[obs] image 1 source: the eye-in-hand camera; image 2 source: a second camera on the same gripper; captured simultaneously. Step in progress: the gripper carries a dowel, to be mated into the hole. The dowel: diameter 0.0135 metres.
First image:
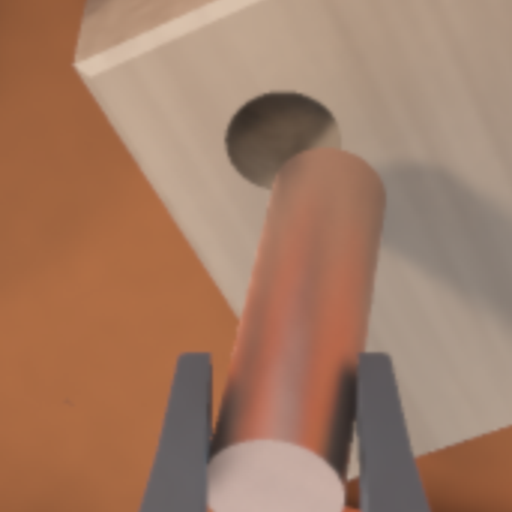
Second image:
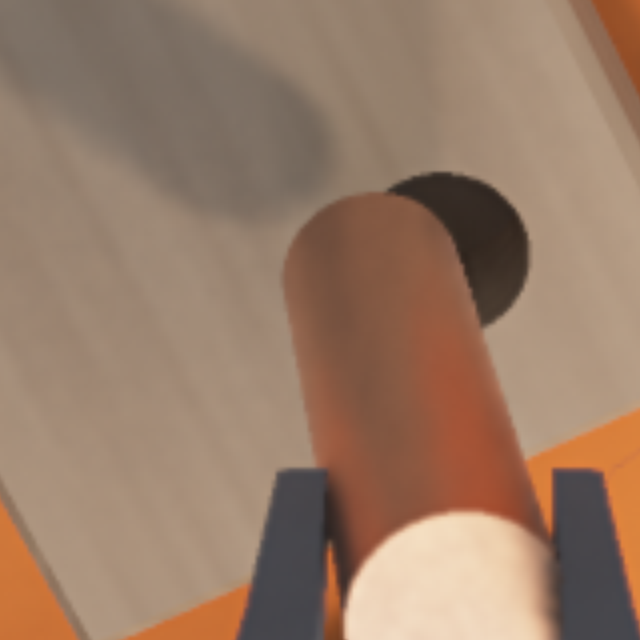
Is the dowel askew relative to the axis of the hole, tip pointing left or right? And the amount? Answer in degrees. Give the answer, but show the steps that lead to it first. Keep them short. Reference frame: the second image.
Tip at (370, 275)
30 mm back along its center line: (420, 469)
If it were straight, that would be at (360, 468)
The difference has a component of 59.7 px right
At about 15.25 px/mm, that's 59.7 / 15.25 = 3.9 mm
Its rear end leans asin(3.9 / 30) = 7° that way, so its tip points left
Answer: 7 degrees left
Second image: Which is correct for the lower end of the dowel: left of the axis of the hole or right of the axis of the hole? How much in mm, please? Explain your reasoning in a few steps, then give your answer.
Tip at (370, 275), hole at (441, 255)
Gap along the axis ≈ 8.3 mm
Pushed straight in, it lands at (373, 231)
Its miss has a component of 69.1 px left
Scale that way ≈ 12.75 px/mm
Offset = 69.1 / 12.75 = 5.4 mm
Answer: 5.4 mm left
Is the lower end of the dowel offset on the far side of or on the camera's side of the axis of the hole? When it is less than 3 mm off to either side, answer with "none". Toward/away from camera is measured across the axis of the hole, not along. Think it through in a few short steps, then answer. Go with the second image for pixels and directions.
The second image: tip at (370, 275), hole at (441, 255)
The first image: tip at (329, 197), hole at (283, 142)
Let g be the gap along the axis, d the offset away from the second image's camera, and s the offset to the right in the second image
s ≈ -5.4 mm
In the second image it looks 1.5 mm out along the axis: 0.4 g + 0.91 d + 0.03 s = 1.5
In the first image it looks 6.3 mm out along the axis: 0.54 g - 0.84 d - 0.02 s = 6.3
Solving: g = 8.5 mm, d = -1.9 mm
Answer: none
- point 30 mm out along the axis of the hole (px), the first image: (283, 300)
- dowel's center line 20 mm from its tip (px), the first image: (308, 304)
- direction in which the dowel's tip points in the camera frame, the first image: [0.13, -0.68, 0.72]
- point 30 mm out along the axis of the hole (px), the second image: (442, 437)
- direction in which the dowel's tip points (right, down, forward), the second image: [-0.13, -0.20, 0.97]
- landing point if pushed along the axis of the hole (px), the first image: (327, 157)
